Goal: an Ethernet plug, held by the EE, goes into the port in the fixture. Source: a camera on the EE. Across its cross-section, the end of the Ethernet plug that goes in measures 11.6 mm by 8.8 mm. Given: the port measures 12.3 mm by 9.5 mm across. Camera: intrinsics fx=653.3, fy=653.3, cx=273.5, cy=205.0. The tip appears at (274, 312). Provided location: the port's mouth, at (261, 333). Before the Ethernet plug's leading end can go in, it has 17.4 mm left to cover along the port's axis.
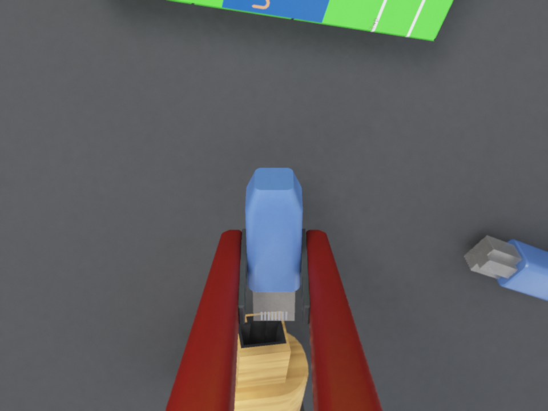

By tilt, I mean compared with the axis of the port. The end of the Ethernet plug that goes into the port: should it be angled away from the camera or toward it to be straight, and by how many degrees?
Away from the camera, 6°
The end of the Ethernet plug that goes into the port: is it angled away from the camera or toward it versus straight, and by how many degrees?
Toward the camera, 6°
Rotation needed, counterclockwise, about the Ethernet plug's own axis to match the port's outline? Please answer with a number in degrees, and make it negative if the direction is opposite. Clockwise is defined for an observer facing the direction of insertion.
+11
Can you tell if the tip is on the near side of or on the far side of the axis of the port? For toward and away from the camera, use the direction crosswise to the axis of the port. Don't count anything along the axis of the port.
Near side
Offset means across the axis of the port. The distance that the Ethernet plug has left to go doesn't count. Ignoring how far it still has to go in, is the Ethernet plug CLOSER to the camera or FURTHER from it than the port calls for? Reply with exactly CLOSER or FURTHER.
CLOSER
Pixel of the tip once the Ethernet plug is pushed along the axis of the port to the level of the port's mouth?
(269, 346)
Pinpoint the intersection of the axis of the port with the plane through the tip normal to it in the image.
(265, 299)
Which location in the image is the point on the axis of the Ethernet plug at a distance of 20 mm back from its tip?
(274, 261)
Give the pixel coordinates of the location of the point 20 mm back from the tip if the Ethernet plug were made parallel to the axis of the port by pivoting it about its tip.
(280, 268)
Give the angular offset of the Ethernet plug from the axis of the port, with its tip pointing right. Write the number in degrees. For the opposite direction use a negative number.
+5
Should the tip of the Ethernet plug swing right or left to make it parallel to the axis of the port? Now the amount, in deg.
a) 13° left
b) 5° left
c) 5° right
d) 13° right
b
